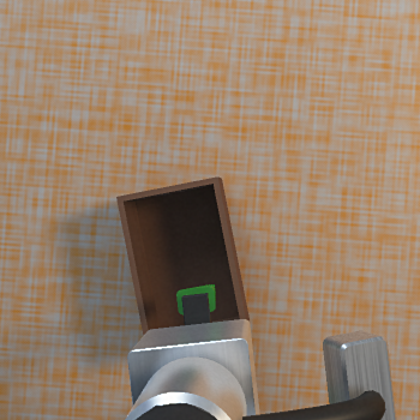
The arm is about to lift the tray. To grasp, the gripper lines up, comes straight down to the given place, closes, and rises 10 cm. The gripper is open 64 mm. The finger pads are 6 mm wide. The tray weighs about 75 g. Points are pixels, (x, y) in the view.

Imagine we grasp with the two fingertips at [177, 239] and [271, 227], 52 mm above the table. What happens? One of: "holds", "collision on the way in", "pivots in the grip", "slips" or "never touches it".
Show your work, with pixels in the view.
Way in: clear.
Between the pads: nothing. They close 4 mm short of it.
Answer: never touches it
